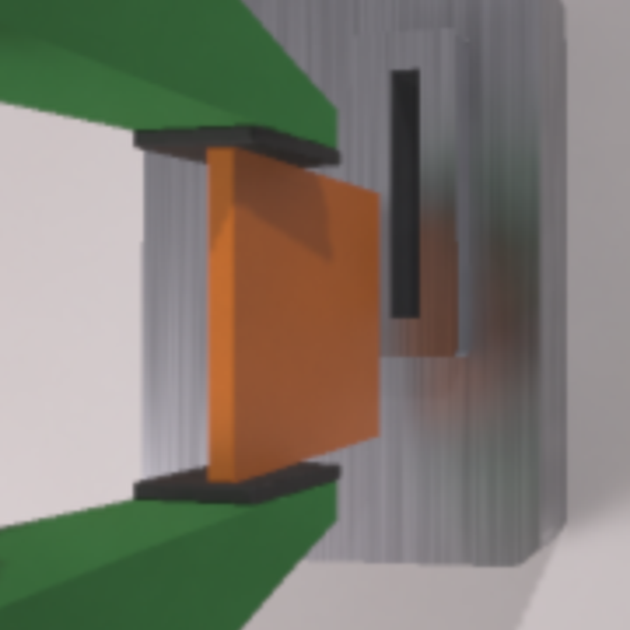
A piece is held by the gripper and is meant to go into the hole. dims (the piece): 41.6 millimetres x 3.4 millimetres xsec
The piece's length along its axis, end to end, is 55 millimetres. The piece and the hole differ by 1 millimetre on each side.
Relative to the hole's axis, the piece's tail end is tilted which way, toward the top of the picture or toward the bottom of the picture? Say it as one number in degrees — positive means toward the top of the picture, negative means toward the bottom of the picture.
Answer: -1
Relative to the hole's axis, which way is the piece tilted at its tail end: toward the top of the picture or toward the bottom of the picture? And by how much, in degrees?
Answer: Down, 1°
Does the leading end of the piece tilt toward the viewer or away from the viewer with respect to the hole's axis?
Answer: Away
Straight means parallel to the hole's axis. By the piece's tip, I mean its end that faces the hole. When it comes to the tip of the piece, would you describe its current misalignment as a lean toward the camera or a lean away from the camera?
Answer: Away
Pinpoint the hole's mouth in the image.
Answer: x=404, y=193
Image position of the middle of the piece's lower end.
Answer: x=370, y=314
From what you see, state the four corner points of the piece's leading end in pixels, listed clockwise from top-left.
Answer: x=360, y=193, x=379, y=193, x=379, y=436, x=360, y=436
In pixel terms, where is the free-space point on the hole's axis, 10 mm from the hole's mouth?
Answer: x=384, y=185
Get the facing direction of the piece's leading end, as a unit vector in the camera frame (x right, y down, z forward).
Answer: [0.16, 0.00, 0.99]
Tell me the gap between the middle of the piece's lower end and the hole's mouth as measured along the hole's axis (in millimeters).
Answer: 4.3 mm
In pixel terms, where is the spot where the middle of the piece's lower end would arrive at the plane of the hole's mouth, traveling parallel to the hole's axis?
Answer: x=378, y=315
